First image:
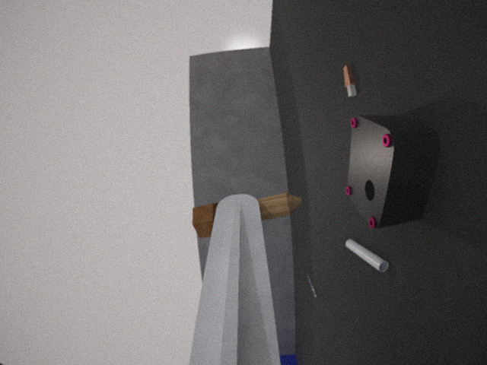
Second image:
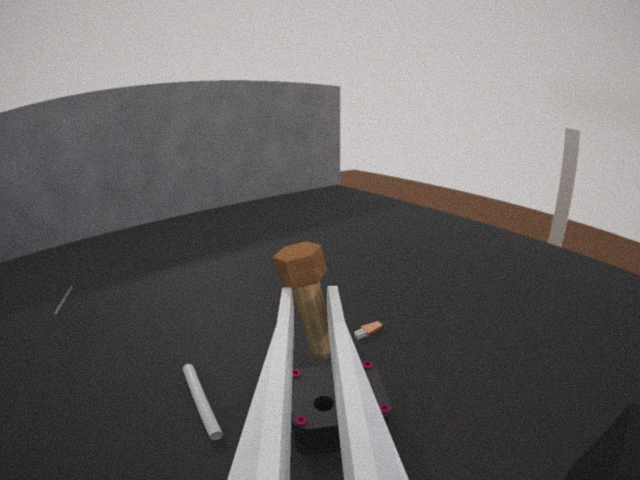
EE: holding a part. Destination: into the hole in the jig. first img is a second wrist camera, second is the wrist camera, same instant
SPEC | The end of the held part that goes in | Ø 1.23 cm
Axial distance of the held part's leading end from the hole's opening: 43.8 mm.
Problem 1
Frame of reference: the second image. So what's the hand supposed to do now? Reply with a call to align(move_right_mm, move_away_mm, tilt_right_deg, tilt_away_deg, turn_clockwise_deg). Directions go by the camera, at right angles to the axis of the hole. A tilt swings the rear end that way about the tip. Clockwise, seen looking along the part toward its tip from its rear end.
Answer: align(-1.0, 3.3, 12, -2, 0)
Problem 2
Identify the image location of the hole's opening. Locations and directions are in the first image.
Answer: (369,190)
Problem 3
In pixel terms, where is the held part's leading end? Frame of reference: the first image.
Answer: (301,200)
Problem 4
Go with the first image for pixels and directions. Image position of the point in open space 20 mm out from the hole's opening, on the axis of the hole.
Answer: (339,194)
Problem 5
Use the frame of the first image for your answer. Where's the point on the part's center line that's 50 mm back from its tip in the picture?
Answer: (214,219)
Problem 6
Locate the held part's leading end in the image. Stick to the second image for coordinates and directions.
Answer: (325,357)
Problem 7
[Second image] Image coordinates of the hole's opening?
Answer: (323,403)
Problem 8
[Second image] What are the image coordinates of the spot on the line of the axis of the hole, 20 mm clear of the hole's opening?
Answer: (323,382)
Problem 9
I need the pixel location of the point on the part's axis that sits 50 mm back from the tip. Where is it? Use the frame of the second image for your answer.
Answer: (302,272)
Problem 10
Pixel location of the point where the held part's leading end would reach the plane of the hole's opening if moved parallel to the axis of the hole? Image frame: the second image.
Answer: (325,407)
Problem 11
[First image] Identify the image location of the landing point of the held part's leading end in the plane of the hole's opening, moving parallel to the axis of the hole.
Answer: (372,192)
